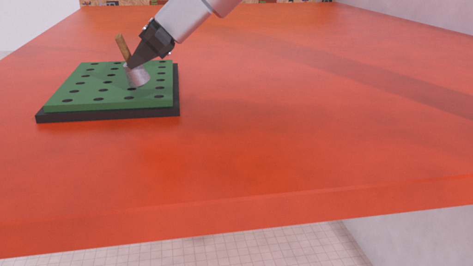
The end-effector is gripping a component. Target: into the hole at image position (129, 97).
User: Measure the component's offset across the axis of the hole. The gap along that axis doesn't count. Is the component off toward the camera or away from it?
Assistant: away
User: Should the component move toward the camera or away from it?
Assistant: toward
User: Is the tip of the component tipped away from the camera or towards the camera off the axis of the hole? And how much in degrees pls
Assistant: Away, 8 deg
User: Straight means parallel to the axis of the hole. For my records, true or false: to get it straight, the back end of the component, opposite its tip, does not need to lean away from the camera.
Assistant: False
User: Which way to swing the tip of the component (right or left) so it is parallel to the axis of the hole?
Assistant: Left
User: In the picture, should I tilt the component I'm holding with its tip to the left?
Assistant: Yes
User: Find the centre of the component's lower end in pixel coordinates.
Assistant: (141, 85)
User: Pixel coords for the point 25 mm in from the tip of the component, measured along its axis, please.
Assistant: (132, 65)
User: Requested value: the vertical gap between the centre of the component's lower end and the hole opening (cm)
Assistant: 0.72 cm
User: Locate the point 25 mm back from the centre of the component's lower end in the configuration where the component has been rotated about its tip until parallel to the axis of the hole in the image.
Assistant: (139, 62)
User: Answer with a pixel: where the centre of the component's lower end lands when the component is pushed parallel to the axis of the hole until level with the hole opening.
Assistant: (142, 91)
